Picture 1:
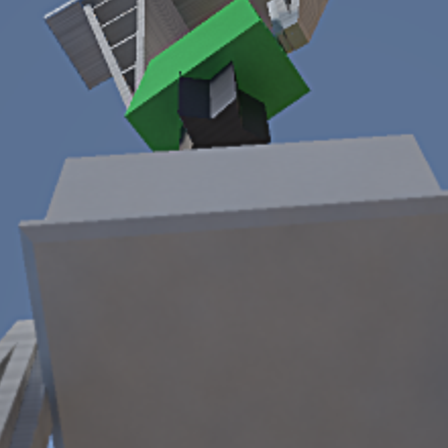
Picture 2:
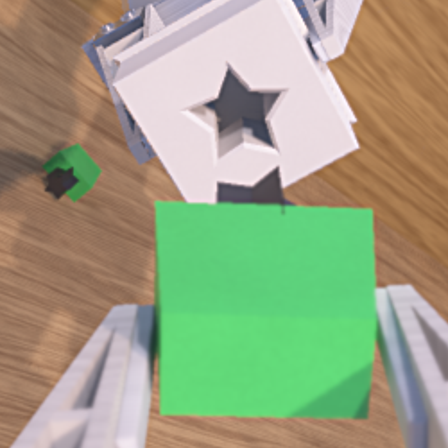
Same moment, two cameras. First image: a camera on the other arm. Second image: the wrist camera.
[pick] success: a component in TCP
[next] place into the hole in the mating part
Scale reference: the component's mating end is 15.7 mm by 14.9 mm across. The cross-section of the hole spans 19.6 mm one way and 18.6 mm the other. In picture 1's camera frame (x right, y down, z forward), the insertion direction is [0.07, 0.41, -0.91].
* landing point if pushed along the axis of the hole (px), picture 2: [251, 110]

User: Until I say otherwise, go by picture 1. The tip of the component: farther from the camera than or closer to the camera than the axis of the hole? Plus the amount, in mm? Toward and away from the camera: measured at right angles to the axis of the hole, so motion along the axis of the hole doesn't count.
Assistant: farther, 0.2 mm
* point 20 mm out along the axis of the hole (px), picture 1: [246, 232]
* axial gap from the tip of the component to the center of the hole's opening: 59.7 mm
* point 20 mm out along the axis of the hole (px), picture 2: [238, 145]
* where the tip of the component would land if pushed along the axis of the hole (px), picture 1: [224, 300]
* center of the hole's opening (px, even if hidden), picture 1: [251, 297]
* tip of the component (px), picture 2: [259, 211]
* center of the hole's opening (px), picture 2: [237, 117]
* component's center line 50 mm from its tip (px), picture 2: [266, 352]

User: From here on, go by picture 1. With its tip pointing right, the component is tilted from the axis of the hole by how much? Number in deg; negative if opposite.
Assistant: 1
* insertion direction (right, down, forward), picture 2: [-0.07, -0.40, 0.92]
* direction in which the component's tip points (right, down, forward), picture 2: [-0.05, -0.36, 0.93]
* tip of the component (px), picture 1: [220, 143]

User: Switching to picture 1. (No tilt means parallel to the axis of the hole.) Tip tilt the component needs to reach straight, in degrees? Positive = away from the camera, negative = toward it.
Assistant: -2°

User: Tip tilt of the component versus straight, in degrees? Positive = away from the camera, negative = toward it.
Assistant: +2°

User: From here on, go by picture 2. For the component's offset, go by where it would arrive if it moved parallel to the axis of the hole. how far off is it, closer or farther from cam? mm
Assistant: closer, 1.3 mm

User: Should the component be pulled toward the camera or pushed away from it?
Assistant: pushed
